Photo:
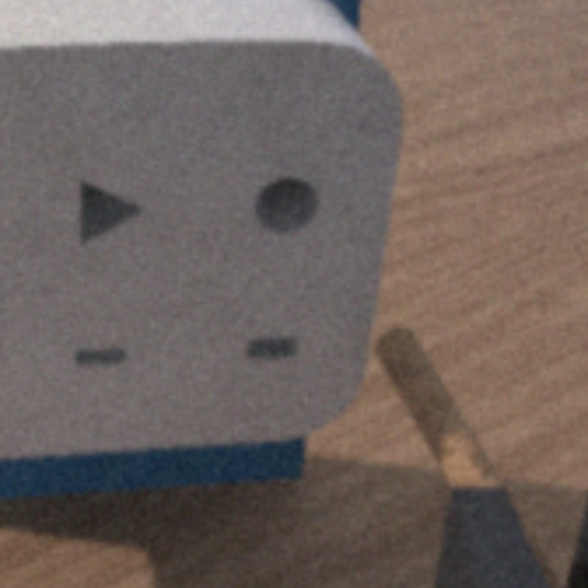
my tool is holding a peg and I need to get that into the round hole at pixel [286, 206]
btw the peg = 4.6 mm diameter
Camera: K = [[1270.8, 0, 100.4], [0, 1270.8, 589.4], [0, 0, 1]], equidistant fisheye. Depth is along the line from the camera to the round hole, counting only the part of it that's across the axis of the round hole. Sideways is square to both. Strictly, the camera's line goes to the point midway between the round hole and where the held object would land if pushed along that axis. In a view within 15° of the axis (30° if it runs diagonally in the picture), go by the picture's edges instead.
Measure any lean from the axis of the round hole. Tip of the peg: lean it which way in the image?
Right

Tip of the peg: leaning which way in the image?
Left

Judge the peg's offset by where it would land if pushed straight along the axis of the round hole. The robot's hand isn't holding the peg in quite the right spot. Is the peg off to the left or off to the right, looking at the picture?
It's off to the right.

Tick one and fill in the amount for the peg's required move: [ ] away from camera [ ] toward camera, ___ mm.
Toward camera, 19.2 mm

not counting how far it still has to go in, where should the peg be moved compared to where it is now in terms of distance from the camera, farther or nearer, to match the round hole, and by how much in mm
nearer, 19.2 mm

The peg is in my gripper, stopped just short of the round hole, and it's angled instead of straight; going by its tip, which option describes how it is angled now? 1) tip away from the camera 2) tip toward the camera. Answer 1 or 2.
2

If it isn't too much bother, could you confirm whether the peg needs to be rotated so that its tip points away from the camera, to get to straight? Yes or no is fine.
Yes

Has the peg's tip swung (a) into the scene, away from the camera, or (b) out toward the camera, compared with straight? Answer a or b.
b
